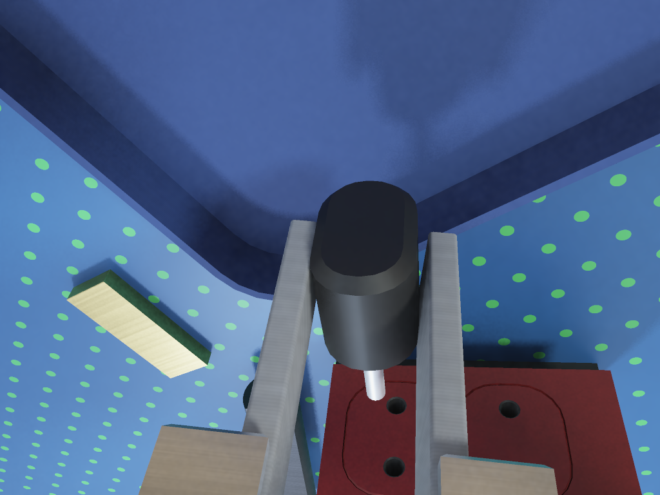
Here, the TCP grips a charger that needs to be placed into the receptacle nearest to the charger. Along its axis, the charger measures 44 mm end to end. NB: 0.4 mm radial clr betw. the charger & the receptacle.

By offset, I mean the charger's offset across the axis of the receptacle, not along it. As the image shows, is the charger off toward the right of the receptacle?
No

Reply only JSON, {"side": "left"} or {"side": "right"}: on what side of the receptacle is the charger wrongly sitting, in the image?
{"side": "left"}

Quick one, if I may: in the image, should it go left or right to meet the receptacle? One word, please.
right
